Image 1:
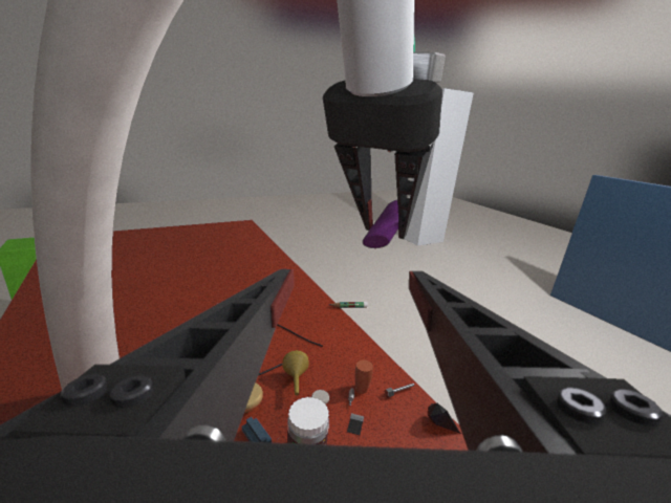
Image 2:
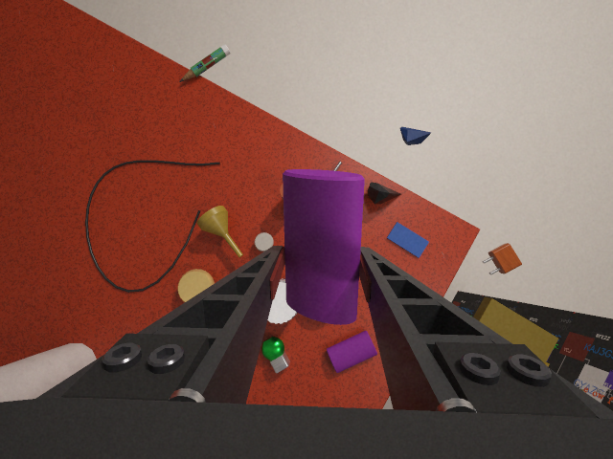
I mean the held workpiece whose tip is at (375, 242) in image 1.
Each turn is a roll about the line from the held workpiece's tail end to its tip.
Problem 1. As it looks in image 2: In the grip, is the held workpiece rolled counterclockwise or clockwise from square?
clockwise
